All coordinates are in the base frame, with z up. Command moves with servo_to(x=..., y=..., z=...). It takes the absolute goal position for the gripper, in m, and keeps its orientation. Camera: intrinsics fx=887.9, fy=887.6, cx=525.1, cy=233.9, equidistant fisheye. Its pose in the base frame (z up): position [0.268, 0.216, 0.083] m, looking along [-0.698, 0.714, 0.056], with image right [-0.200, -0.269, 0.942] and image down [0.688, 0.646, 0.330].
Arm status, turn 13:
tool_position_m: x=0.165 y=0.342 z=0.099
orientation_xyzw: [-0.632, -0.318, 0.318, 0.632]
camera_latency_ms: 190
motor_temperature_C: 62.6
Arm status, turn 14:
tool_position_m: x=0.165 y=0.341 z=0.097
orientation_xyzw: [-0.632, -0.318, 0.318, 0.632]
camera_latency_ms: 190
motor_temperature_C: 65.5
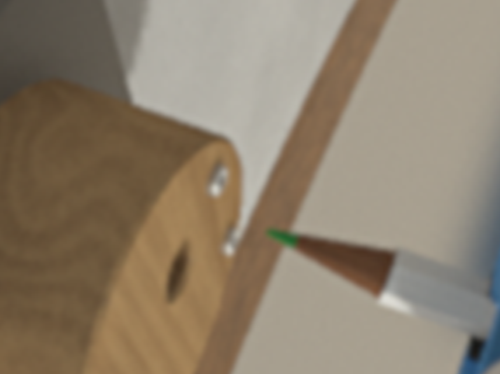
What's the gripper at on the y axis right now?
0.341 m
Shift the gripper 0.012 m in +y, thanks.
servo_to(x=0.165, y=0.353, z=0.097)
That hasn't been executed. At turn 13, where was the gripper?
x=0.165 y=0.342 z=0.099
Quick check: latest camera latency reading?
190 ms
